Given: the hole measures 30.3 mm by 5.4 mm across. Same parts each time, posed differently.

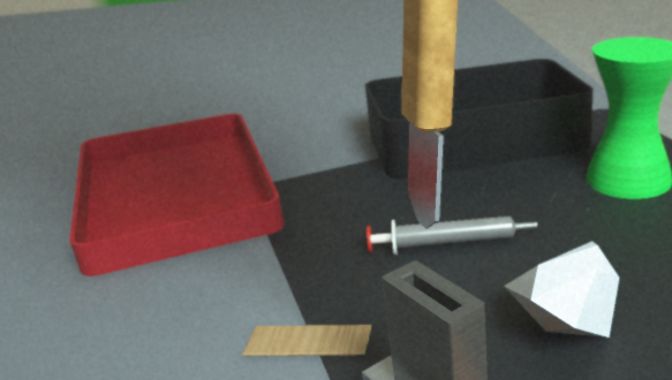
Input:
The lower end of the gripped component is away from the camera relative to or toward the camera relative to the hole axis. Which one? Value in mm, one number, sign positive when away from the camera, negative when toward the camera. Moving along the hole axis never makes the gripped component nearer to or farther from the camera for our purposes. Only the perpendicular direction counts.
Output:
+13

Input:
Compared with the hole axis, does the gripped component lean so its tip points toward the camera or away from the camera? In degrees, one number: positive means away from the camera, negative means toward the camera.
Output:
-1

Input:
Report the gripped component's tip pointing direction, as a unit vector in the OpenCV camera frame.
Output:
[-0.05, 0.90, 0.43]

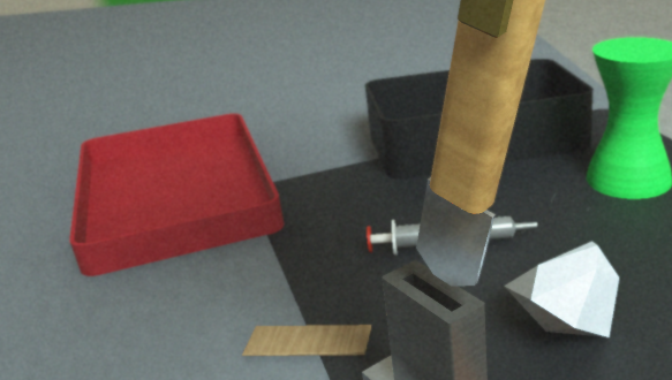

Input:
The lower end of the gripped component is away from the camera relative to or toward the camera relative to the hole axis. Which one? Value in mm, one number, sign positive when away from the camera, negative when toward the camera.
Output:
-7

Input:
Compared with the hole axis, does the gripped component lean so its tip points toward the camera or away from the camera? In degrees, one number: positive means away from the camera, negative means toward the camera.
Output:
+14

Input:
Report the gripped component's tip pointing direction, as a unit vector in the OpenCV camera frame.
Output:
[-0.16, 0.75, 0.64]

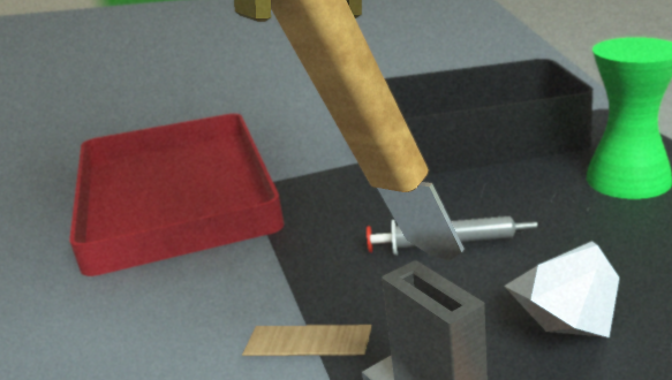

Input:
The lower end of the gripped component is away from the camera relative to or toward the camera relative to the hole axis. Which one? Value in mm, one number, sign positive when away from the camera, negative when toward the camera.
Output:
+4

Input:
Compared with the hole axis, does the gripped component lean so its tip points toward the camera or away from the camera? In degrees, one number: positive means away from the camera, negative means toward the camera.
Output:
+13

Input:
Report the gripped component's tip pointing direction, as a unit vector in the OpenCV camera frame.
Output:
[0.33, 0.71, 0.62]

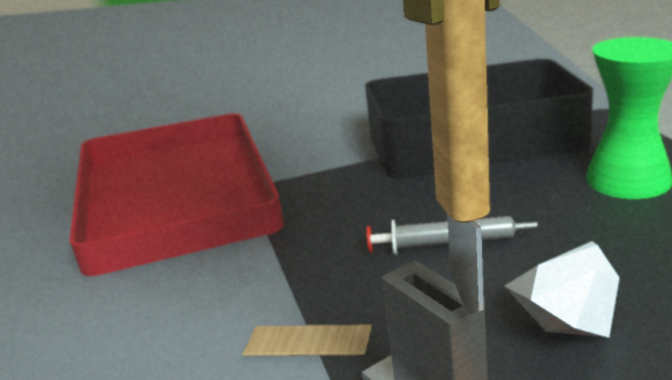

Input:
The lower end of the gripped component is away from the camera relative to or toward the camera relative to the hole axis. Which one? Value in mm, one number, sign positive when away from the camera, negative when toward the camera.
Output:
-16

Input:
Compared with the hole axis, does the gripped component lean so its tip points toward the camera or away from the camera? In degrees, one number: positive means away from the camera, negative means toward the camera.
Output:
+1

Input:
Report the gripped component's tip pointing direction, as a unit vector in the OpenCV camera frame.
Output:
[0.04, 0.88, 0.48]

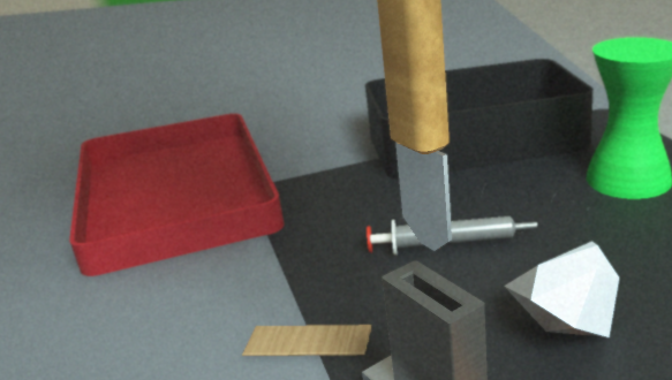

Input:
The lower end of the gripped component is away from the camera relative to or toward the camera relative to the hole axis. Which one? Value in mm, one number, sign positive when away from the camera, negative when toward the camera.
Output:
0

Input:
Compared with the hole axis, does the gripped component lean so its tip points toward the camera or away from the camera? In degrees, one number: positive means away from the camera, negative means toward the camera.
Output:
0

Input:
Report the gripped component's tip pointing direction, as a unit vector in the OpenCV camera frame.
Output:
[0.05, 0.89, 0.46]

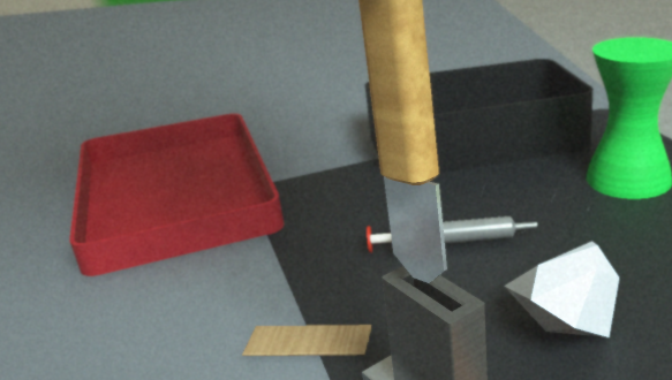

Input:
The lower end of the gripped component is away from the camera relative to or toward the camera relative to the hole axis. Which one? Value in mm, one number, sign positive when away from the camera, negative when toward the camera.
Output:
-2

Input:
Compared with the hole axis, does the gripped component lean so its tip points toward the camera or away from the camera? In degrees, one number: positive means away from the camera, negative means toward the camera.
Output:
-6

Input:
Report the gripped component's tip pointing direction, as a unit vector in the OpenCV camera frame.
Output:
[0.08, 0.93, 0.36]

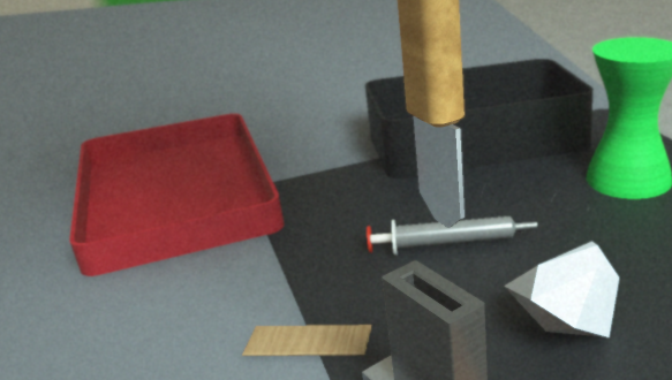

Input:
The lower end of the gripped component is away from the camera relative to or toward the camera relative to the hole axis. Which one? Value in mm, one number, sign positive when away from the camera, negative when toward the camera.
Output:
-1

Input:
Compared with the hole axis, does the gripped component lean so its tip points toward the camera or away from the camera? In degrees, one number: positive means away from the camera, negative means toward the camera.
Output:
0

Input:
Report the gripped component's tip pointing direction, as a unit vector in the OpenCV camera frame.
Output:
[0.05, 0.89, 0.46]

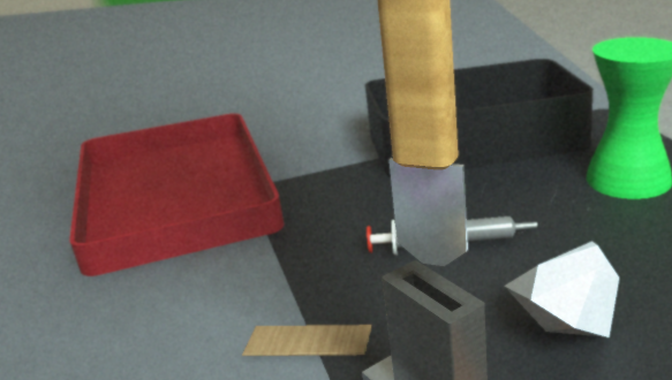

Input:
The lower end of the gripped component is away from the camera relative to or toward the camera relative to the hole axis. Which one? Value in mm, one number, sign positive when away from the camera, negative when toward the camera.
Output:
-6

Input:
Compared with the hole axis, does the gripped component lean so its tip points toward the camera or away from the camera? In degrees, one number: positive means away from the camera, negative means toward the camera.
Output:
0

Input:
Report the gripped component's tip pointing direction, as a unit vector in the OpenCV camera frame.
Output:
[0.05, 0.89, 0.46]
